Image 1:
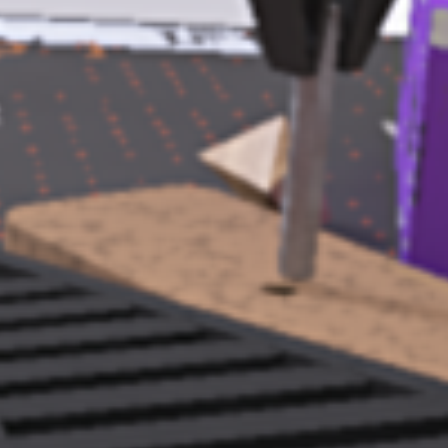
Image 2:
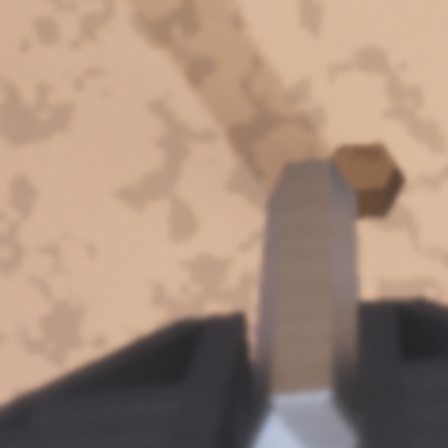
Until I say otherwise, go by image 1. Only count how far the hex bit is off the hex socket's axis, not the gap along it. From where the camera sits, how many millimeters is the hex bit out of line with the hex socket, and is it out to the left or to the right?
2.4 mm, to the right

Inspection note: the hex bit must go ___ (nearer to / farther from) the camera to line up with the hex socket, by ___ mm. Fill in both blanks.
Nearer to, 2.7 mm
